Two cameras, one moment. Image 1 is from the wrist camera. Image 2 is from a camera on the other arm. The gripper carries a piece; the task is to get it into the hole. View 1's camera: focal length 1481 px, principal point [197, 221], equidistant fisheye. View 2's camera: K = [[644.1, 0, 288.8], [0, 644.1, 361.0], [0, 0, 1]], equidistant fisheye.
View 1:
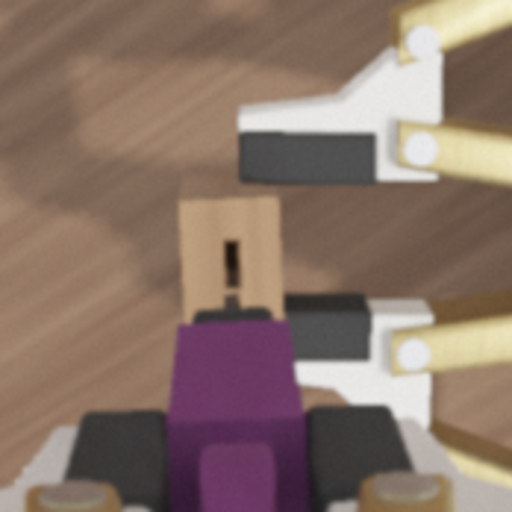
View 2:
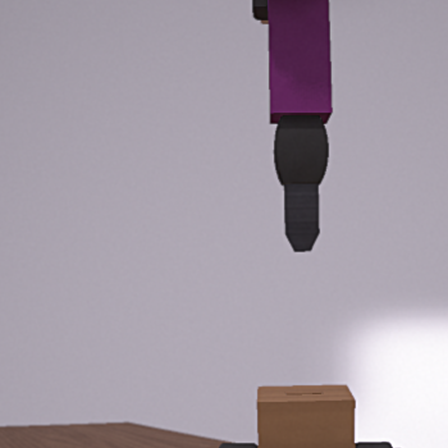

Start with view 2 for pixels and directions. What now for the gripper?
It's lined up and straight, so slide it straight in.
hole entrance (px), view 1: [231, 264]
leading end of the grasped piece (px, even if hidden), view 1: [233, 313]
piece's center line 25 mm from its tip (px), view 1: [235, 373]
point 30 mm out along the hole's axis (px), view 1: [233, 319]
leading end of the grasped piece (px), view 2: [302, 251]
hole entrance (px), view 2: [304, 392]
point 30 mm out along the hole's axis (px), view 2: [302, 236]
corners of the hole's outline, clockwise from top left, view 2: [286, 392], [321, 391], [322, 393], [287, 394]
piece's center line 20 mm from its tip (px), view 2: [300, 146]
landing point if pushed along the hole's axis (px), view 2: [304, 392]
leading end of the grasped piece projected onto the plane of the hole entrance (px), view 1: [231, 265]
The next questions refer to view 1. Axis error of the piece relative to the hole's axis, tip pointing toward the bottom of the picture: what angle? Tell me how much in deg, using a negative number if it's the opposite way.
0
